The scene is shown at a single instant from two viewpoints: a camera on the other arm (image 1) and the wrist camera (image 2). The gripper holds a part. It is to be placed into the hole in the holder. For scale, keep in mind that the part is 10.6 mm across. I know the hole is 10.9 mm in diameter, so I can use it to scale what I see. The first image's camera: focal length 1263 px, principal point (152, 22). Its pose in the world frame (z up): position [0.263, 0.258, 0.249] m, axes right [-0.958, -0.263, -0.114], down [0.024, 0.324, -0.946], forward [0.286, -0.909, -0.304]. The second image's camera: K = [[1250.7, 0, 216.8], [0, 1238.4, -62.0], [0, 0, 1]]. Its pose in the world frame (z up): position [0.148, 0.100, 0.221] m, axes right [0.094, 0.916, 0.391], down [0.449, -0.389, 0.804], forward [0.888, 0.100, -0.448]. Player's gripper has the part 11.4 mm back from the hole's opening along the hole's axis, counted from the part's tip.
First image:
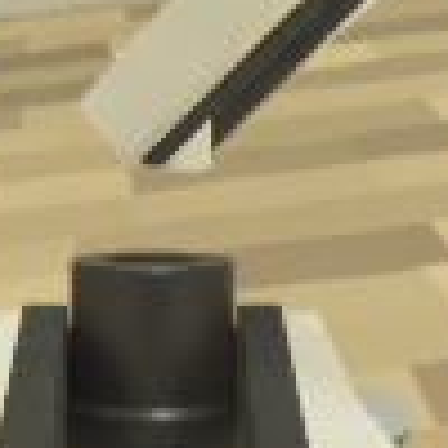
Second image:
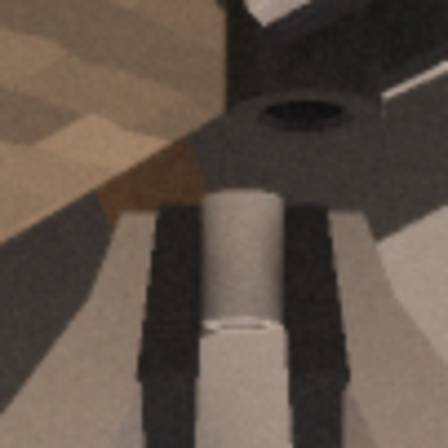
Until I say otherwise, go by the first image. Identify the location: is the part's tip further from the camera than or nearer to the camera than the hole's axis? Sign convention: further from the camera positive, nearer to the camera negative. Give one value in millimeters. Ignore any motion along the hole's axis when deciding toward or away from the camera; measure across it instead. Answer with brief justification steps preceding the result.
The first image: tip at (171, 169), hole at (152, 259)
The second image: tip at (242, 200), hole at (304, 116)
Let g be the gap along the axis, d the offset away from the first image's camera, and s the offset to the right in the first image
s ≈ 2.6 mm
In the first image it looks 12.2 mm out along the axis: 0.99 g + 0.1 d = 12.2
In the second image it looks -8.4 mm across the axis (right is positive): -0.95 d - 0.3 s = -8.4
Solving: g = 11.5 mm, d = 8.0 mm
Final answer: 8.0
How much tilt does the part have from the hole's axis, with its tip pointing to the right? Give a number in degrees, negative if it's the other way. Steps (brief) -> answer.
Tip at (171, 169)
10 mm back along its center line: (170, 97)
If it were straight, that would be at (171, 97)
The difference has a component of 0.9 px to the left
At about 7.25 px/mm, that's 0.9 / 7.25 = 0.1 mm
Its tail end leans asin(0.1 / 10) = 1° that way, so its tip points to the right
Final answer: 1
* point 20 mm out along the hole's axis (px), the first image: (152, 106)
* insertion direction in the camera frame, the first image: [0.00, 1.00, -0.08]
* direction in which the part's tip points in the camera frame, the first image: [0.01, 1.00, -0.09]
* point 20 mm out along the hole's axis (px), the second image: (308, 265)
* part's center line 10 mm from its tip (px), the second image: (242, 277)
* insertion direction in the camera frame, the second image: [0.01, -0.89, 0.45]
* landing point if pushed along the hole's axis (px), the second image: (242, 117)
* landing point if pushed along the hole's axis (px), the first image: (171, 252)
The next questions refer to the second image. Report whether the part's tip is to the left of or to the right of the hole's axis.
left
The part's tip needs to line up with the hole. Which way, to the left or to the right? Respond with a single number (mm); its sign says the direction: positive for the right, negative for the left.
8.4
